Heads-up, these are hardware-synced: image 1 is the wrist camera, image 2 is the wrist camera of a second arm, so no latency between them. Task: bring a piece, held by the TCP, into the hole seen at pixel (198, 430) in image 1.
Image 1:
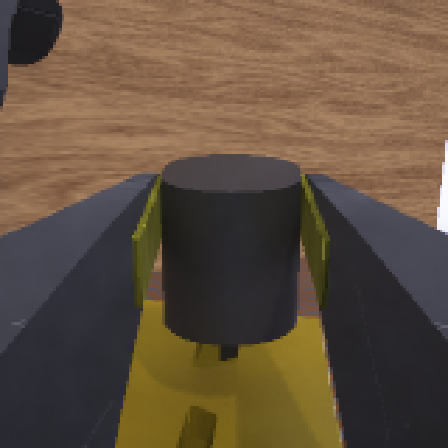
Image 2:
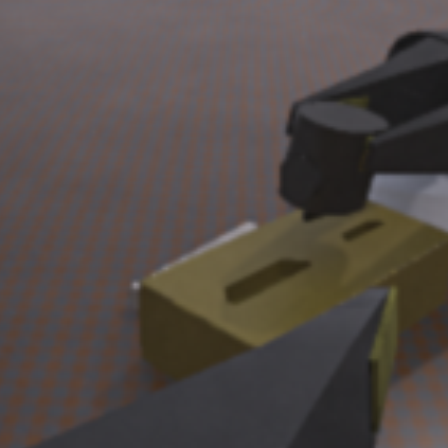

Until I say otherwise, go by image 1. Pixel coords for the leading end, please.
(230, 341)

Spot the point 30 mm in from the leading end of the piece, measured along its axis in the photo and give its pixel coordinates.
(231, 196)

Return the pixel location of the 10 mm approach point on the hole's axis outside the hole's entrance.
(202, 380)

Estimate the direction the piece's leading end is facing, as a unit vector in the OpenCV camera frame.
[-0.01, 0.98, 0.22]

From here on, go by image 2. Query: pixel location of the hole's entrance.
(361, 229)

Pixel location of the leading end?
(318, 215)

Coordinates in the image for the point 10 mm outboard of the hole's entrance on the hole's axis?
(364, 203)

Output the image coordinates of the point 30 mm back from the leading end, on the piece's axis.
(339, 130)

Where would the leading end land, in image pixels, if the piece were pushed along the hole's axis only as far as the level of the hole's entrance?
(315, 244)

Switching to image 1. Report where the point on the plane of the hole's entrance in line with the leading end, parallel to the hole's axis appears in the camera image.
(225, 390)

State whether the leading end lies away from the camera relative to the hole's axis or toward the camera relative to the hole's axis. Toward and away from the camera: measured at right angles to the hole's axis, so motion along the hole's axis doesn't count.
Away

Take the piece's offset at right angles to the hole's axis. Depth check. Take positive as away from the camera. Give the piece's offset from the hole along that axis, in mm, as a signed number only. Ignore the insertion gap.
+20.5

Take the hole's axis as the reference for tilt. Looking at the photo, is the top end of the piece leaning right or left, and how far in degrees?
Left, 5.1°

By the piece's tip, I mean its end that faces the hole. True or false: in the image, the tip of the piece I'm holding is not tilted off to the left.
True

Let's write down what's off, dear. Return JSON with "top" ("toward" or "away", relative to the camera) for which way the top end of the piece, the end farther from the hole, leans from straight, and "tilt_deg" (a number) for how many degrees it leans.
{"top": "toward", "tilt_deg": 6.7}

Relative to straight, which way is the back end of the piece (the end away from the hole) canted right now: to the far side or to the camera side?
Camera side
